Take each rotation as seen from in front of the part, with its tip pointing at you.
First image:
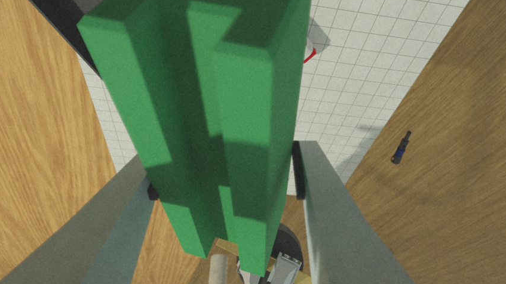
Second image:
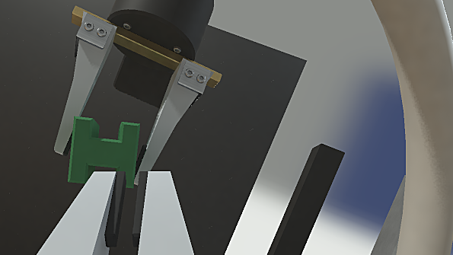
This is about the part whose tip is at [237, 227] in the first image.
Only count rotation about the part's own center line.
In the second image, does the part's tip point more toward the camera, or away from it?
Toward
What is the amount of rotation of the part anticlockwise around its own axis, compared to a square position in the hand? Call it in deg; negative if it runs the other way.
17
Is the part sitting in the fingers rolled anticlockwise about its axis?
Yes
